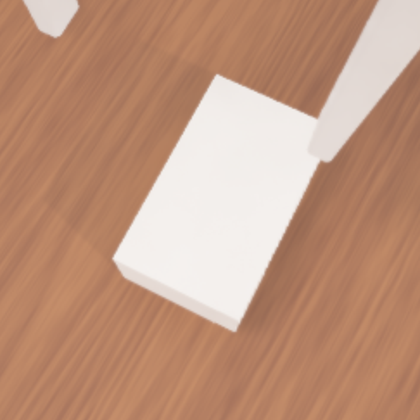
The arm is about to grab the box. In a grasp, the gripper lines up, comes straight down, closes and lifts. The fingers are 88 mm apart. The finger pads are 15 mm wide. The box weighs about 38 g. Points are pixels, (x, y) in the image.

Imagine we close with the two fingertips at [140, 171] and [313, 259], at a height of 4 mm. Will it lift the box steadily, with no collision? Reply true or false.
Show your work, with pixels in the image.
Way in: clear.
The fingers overlap it by 26 mm from their tips.
Width at the pads: 54 mm
Once gripped, the pads press on it head-on.
Weight: about 38 g
Center of mass: [225, 205], 0 mm horizontally from the middle of where it's gripped
The pads can hold that.
Answer: true
